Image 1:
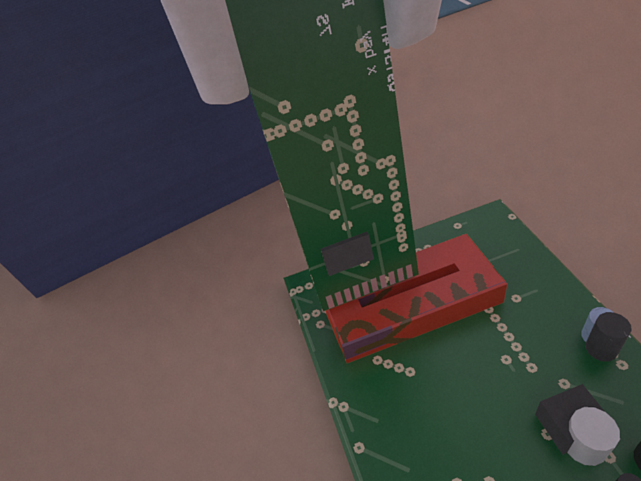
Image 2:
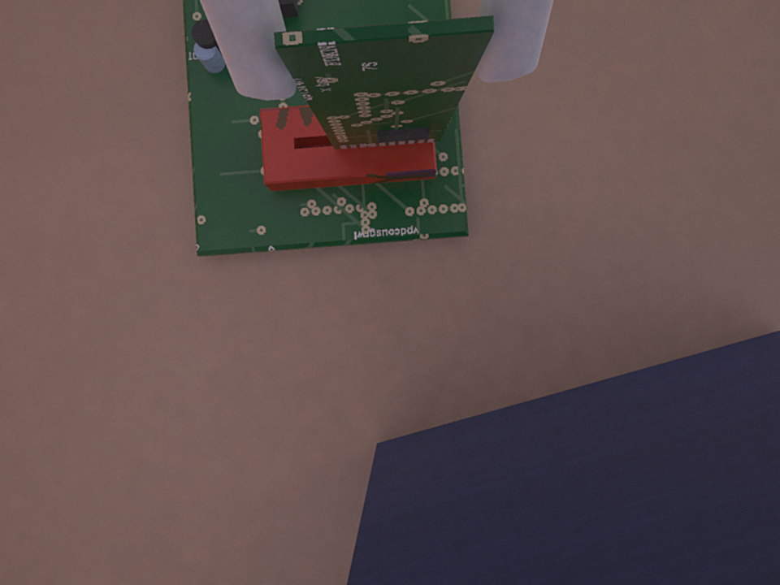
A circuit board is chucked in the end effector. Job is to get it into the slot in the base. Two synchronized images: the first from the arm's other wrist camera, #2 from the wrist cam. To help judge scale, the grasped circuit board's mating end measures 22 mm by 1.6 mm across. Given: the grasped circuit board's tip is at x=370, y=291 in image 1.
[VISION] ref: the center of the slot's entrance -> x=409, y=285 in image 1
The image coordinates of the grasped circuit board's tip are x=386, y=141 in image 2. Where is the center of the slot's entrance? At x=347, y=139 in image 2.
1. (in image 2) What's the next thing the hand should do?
Tilt the circuit board's top 7.8 degrees further from the camera, pivoting on its tip. Shift the circuit board 8.0 mm to the left and 2.5 mm further from the camera. Then push it straight in.
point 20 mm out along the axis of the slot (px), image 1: x=405, y=218
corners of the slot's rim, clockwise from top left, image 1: x=357, y=299, x=454, y=263, x=460, y=270, x=361, y=307
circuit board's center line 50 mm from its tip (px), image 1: x=317, y=58
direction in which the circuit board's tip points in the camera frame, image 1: [0.22, 0.76, 0.62]
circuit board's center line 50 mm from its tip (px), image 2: x=385, y=69
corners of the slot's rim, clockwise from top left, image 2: x=293, y=137, x=400, y=129, x=401, y=140, x=294, y=149
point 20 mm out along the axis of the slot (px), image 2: x=336, y=103
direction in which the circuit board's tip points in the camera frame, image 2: [0.00, -0.09, 1.00]
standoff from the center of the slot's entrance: 0.8 mm
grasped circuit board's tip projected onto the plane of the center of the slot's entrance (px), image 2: x=387, y=143
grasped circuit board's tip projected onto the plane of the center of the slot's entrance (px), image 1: x=370, y=293
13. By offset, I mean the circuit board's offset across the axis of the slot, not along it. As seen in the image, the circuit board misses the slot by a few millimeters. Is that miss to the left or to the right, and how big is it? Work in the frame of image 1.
To the left, 8.3 mm
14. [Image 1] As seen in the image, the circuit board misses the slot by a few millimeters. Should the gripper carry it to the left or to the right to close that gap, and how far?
To the right, 8.3 mm
